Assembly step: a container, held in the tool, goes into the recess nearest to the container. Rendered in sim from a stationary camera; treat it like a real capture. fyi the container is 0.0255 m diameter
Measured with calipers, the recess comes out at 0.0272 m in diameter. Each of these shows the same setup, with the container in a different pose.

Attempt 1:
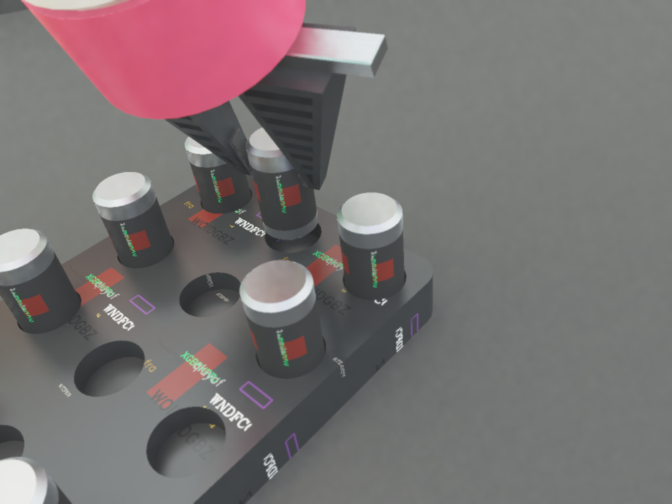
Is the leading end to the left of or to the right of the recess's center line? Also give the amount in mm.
0 mm
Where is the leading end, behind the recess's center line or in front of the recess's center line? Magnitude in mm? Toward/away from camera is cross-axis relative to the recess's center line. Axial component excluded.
0 mm
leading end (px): [291, 225]
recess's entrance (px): [293, 233]
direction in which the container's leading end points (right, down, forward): [0.10, 0.75, 0.65]

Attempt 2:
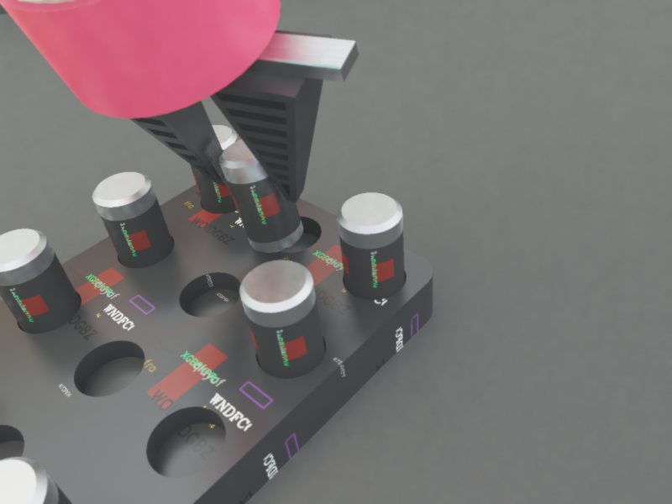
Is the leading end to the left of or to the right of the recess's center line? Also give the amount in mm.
7 mm left
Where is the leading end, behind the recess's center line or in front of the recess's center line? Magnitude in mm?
5 mm in front
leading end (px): [277, 238]
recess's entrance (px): [293, 233]
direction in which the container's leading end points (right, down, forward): [0.21, 0.78, 0.58]

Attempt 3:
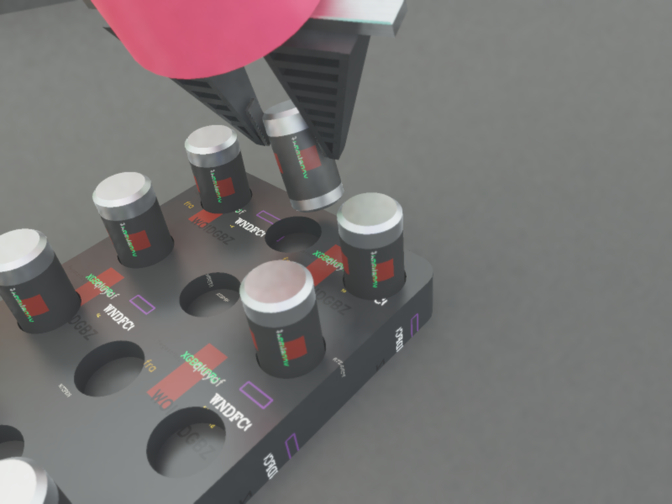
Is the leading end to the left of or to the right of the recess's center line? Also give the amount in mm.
15 mm right
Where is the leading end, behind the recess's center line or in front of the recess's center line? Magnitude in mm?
6 mm behind
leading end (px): [319, 202]
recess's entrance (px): [293, 233]
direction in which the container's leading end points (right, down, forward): [0.27, 0.86, 0.43]

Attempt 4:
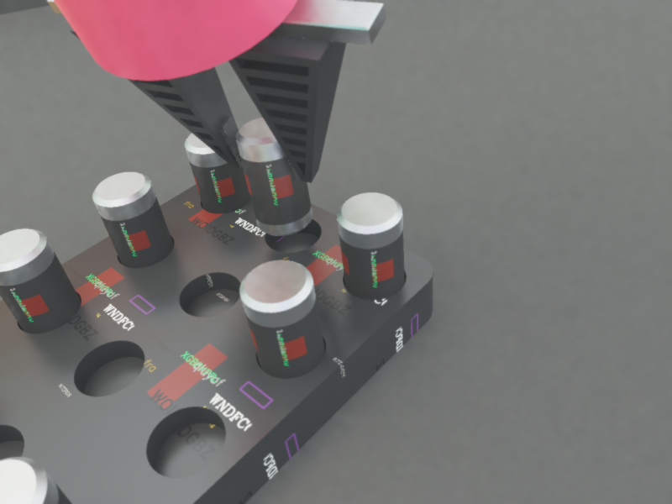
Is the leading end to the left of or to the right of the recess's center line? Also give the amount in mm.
2 mm left
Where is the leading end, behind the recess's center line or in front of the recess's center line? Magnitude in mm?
4 mm in front
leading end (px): [285, 222]
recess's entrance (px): [293, 233]
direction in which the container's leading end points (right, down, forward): [0.13, 0.81, 0.58]

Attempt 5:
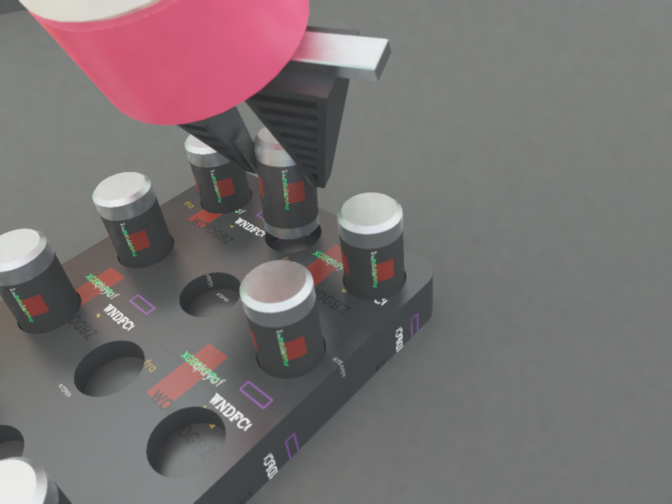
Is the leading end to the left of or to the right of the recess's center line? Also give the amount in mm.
0 mm
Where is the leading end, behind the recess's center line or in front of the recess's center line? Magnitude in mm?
1 mm in front
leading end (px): [291, 226]
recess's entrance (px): [293, 233]
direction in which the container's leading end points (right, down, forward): [0.03, 0.82, 0.57]
